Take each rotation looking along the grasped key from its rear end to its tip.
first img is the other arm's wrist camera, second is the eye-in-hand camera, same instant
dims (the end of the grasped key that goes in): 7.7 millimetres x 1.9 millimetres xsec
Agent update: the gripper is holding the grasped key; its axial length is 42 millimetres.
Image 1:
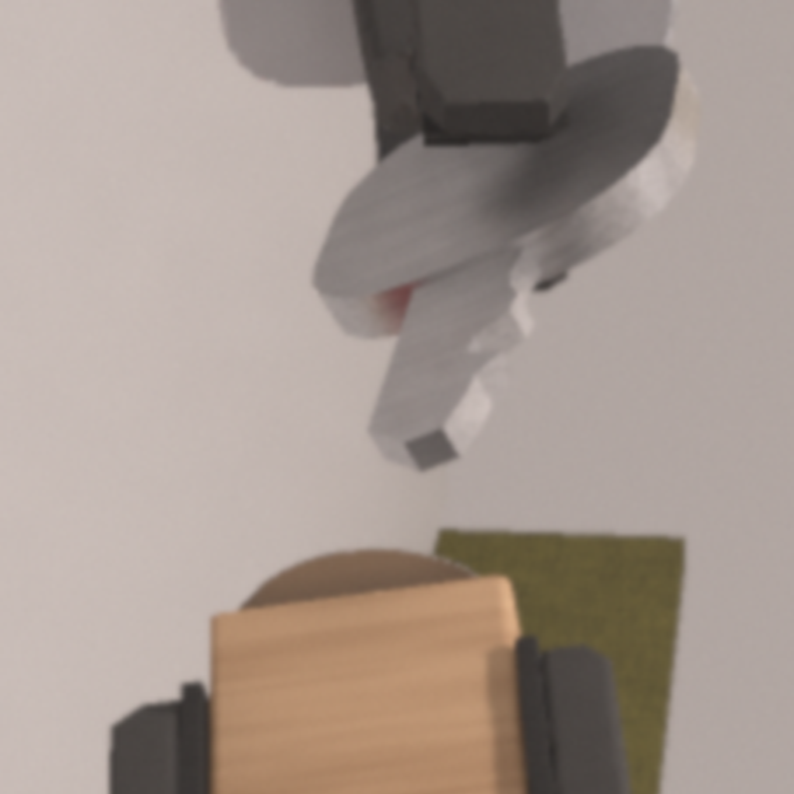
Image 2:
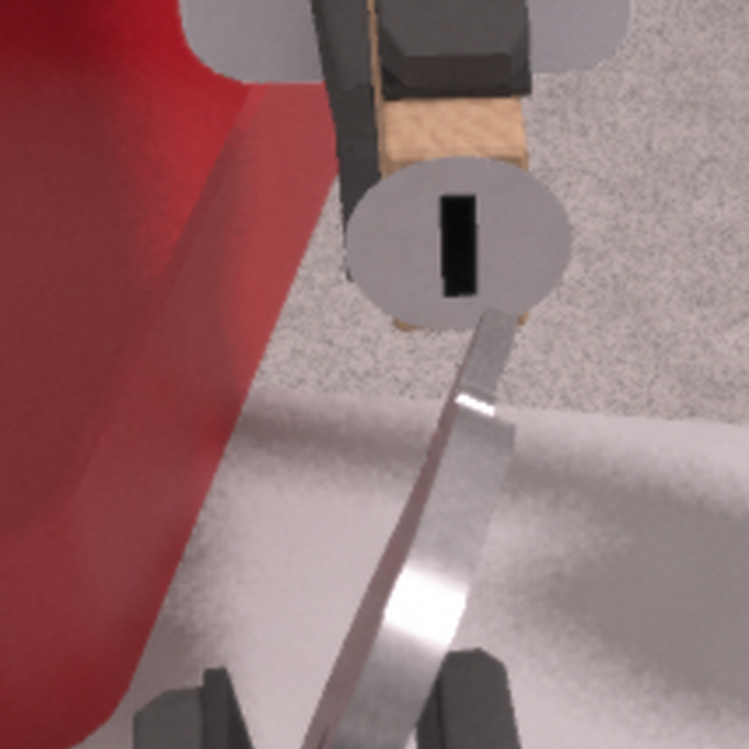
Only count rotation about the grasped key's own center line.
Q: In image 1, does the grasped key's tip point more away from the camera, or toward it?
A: toward

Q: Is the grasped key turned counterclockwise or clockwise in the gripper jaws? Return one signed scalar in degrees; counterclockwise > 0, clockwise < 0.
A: -29

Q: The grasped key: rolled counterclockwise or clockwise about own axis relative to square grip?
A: clockwise
